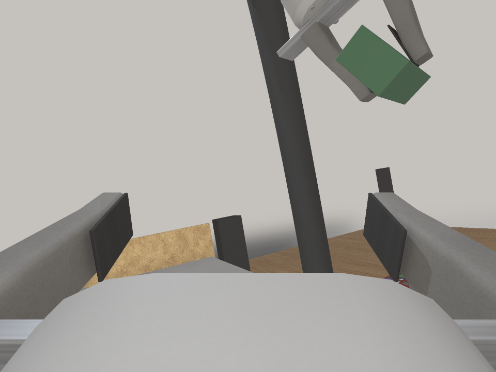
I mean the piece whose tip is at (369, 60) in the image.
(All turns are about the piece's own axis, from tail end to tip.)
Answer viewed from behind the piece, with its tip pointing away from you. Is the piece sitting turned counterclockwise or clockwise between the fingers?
Clockwise
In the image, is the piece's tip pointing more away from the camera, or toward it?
Toward
